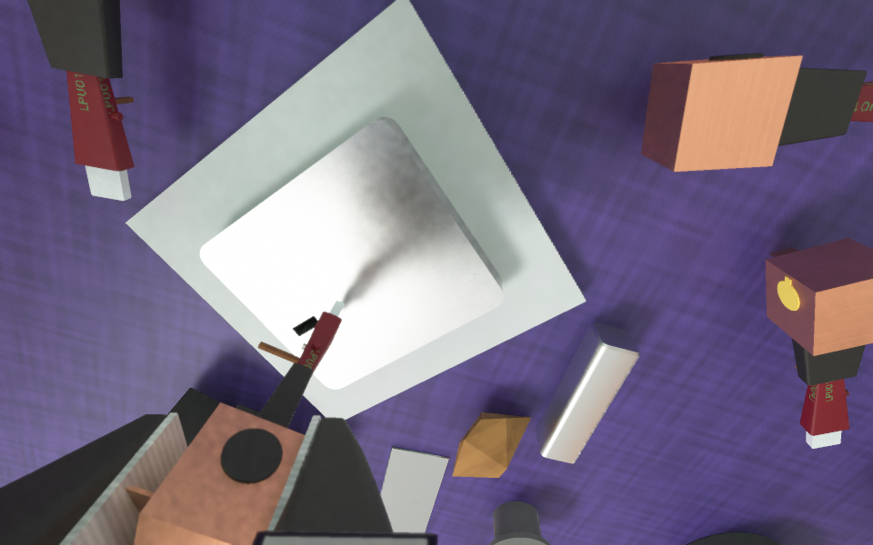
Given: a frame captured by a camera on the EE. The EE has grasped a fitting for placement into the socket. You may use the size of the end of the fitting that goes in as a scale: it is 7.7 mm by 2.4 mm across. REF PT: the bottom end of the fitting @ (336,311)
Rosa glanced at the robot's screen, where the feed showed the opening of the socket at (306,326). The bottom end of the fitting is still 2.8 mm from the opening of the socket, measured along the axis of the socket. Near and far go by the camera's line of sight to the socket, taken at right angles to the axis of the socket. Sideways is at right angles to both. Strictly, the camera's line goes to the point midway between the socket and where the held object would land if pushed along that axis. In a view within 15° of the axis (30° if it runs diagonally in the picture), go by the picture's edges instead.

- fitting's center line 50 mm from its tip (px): (243,480)
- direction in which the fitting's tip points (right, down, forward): [0.09, -0.49, 0.86]
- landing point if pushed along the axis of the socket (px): (339,306)

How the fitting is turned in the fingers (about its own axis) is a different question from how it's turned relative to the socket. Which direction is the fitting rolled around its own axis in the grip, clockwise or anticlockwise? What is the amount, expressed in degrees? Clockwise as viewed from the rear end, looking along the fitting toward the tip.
clockwise, 25°

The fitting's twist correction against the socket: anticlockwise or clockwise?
The twist correction is clockwise.

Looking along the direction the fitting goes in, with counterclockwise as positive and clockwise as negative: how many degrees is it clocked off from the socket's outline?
30°

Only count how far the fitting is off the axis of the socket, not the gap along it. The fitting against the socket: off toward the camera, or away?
toward the camera

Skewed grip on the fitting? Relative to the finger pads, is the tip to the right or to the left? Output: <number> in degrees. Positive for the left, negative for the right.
-5

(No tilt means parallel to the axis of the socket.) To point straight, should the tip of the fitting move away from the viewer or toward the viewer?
away

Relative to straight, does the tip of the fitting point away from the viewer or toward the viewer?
toward

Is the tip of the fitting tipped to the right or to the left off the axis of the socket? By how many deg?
right, 1°
